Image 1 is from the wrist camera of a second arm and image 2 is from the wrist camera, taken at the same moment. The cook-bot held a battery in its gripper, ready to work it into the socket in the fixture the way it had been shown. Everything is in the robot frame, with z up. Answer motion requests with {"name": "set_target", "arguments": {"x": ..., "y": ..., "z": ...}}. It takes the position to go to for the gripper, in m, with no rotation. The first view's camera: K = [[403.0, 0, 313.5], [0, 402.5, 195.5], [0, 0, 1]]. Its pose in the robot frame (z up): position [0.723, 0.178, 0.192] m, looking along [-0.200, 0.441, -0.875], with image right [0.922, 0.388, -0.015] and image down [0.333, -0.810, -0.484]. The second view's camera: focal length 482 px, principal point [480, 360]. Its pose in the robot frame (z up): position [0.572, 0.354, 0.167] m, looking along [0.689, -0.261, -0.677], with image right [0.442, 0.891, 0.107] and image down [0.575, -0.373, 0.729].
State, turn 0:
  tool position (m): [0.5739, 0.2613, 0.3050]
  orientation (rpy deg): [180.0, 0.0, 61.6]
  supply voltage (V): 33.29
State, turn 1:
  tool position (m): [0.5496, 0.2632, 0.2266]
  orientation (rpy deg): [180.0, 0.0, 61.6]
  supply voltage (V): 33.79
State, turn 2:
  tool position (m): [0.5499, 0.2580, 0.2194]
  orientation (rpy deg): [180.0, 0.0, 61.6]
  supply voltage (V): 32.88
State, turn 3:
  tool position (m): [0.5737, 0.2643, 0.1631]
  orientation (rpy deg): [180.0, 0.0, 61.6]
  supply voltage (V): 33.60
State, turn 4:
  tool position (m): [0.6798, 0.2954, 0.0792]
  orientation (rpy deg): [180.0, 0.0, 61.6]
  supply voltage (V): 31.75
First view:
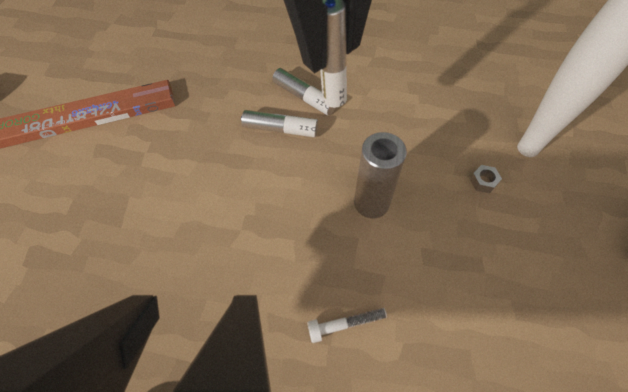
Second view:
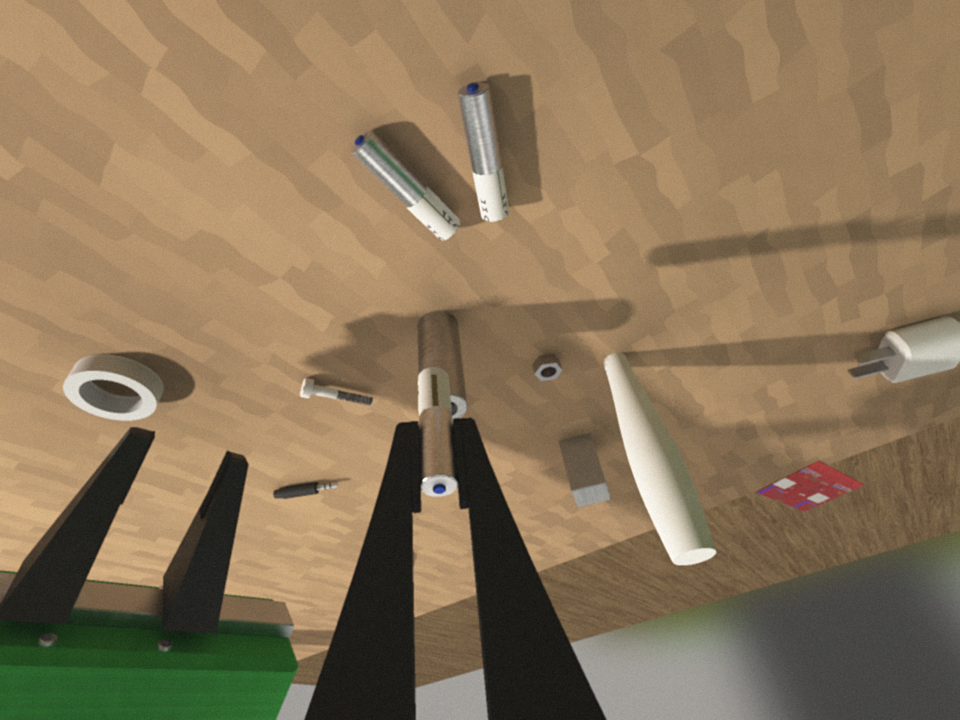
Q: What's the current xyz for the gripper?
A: [0.6798, 0.2954, 0.0792]

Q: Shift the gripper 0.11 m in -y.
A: {"name": "set_target", "arguments": {"x": 0.6798, "y": 0.1854, "z": 0.0792}}

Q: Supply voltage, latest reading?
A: 31.75 V

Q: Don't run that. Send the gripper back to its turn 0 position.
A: {"name": "set_target", "arguments": {"x": 0.5739, "y": 0.2613, "z": 0.3050}}
